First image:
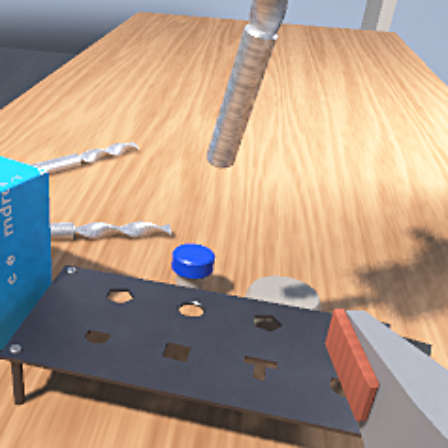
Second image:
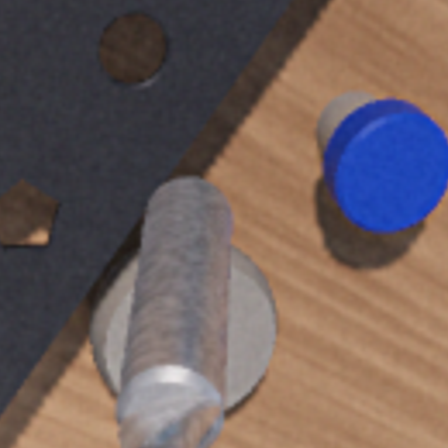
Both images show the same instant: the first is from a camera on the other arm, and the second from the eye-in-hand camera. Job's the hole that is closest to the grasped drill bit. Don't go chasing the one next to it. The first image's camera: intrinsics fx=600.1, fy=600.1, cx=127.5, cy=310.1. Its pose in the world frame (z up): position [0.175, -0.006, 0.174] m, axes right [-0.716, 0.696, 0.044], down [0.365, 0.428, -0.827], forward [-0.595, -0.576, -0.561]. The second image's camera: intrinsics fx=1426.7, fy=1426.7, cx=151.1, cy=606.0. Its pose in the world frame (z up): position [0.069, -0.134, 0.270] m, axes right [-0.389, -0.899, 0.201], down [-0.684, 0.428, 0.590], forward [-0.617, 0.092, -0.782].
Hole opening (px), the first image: (191, 308)
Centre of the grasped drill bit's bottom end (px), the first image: (219, 161)
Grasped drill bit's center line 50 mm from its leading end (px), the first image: (259, 36)
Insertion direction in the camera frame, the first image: [-0.04, 0.83, 0.56]
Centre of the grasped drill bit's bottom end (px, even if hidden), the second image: (189, 215)
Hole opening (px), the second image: (134, 51)
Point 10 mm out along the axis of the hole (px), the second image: (145, 67)
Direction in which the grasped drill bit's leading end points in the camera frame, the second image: [0.06, -0.62, 0.78]
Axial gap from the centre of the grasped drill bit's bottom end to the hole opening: 75.3 mm
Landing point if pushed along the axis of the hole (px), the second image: (93, 54)
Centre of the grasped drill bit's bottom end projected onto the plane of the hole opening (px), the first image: (198, 316)
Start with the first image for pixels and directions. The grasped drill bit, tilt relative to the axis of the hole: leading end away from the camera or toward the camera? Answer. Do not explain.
Away
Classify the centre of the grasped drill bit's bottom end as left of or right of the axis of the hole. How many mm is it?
Right, 3.7 mm
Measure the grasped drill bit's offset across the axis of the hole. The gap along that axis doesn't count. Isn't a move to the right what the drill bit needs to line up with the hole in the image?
No
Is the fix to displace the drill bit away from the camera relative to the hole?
Yes
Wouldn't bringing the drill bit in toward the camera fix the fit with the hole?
No
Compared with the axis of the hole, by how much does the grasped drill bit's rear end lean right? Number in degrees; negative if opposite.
8.8
